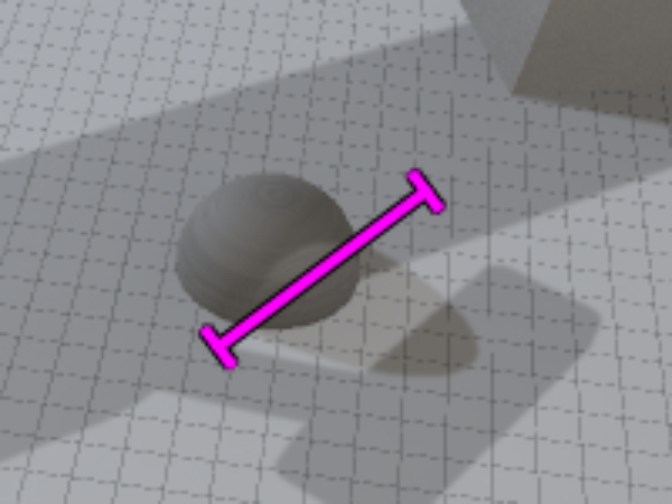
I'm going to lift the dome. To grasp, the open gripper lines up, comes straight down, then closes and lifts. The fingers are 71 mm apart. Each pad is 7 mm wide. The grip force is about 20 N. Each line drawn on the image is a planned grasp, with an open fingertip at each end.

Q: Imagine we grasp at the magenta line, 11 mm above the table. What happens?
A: It slips out as the fingers close.
